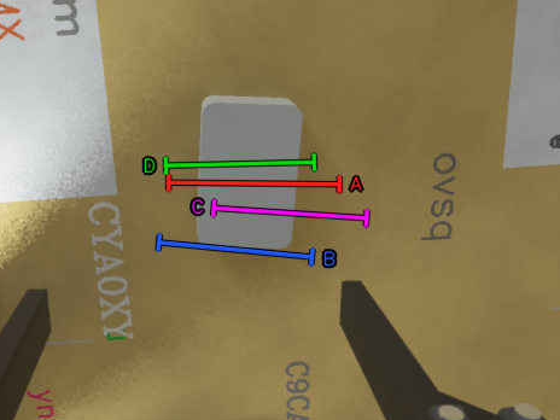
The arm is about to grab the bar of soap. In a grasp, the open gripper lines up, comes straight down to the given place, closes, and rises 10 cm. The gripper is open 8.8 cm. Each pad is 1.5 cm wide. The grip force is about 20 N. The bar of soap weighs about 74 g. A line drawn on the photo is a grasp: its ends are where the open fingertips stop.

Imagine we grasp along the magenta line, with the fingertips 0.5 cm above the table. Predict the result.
A finger hits the bar of soap on the way in.
